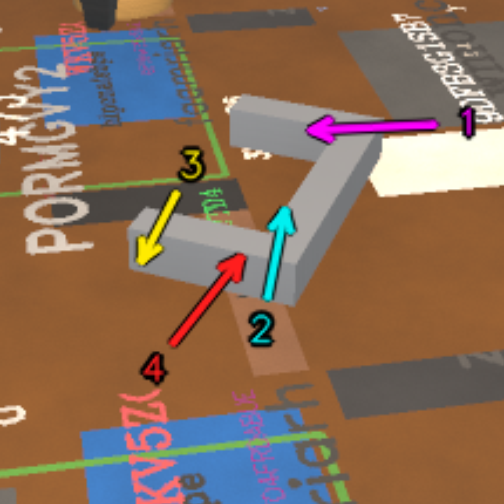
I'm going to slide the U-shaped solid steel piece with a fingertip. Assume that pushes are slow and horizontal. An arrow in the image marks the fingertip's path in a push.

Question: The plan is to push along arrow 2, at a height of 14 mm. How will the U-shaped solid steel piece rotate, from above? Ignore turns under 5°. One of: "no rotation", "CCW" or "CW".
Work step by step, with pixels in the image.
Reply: The push goes from (267, 297) to (284, 210).
In the image, it goes mostly up.
The center of mass is at (289, 193). Projected to the push's height, it's at (289, 182).
The push's line passes through the center of mass.
Pushing up, through the center of mass, slides it with almost no turn.
Answer: no rotation
